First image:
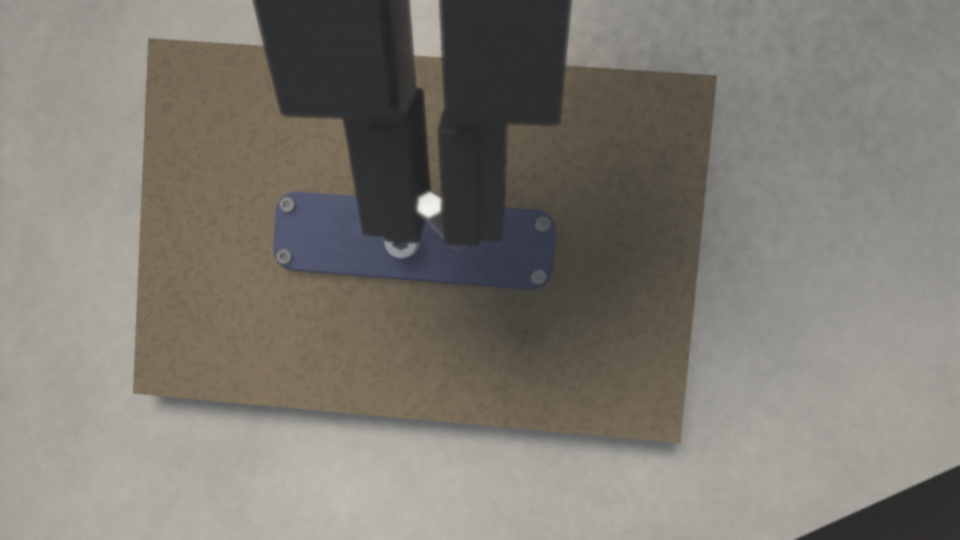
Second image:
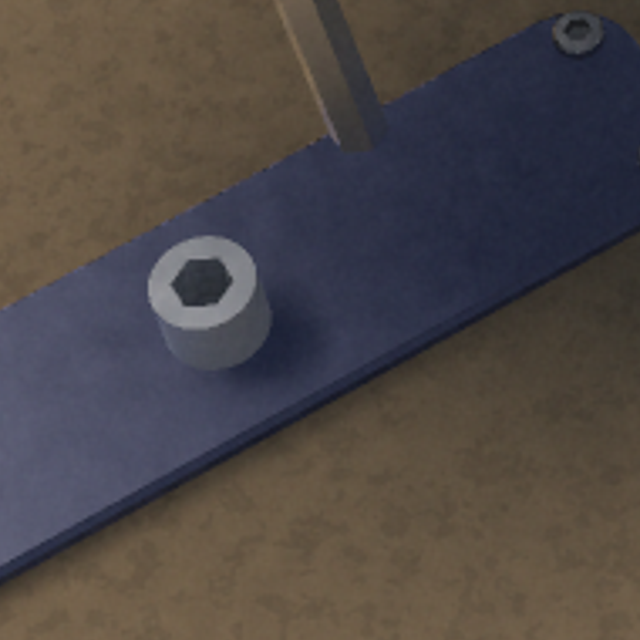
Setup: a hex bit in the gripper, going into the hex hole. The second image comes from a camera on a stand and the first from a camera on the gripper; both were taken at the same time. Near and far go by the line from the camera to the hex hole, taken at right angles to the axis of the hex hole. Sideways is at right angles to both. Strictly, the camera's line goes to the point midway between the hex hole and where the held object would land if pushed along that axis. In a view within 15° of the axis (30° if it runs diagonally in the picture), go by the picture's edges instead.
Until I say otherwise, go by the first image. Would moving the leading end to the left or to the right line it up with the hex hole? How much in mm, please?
Left, 23 mm
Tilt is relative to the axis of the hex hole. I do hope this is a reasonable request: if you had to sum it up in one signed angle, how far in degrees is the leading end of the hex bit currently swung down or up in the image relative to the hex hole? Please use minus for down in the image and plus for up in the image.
-7.4°
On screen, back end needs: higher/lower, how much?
Lower, 7.4°
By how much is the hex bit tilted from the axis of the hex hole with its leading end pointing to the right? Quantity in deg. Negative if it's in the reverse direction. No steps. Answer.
0.9
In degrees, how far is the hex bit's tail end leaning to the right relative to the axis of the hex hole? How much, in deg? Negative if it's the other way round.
-0.9
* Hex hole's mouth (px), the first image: (400, 241)
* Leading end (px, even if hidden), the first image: (458, 242)
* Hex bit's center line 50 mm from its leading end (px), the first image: (441, 220)
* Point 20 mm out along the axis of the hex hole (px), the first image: (389, 242)
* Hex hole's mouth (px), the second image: (202, 282)
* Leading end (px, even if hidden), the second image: (361, 133)
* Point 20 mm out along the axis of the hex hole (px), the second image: (165, 187)
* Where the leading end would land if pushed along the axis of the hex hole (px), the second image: (374, 176)
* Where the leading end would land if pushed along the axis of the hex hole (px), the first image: (460, 242)
